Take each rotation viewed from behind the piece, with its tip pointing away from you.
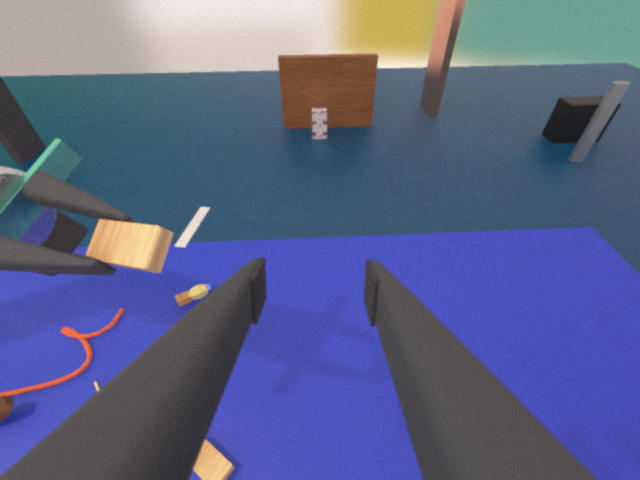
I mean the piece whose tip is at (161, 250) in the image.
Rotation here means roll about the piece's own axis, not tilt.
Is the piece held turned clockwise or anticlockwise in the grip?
clockwise
